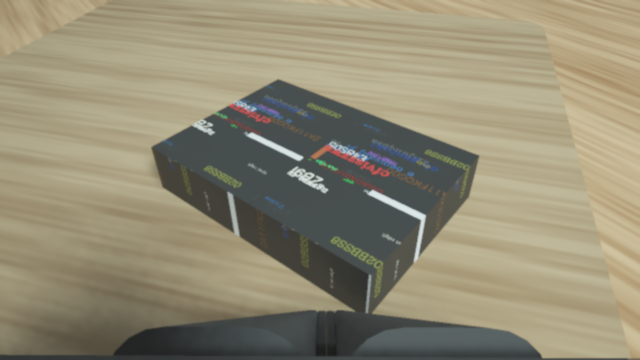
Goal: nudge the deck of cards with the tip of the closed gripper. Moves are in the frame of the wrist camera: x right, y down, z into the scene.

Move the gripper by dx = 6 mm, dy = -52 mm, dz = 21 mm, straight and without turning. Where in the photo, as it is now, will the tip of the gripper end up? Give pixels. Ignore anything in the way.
(343, 145)

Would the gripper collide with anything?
Yes.
